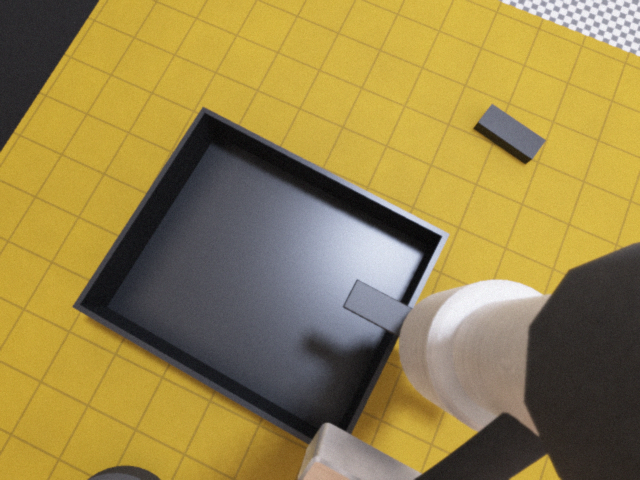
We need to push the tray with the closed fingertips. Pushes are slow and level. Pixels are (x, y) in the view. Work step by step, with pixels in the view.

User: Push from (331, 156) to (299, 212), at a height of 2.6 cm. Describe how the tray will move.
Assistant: Center of mass: (269, 274)
Looking along the push, its line passes 0.2 cm right of the center of mass.
That leaves almost no lever to turn it.
Answer: It slides along with almost no turn.
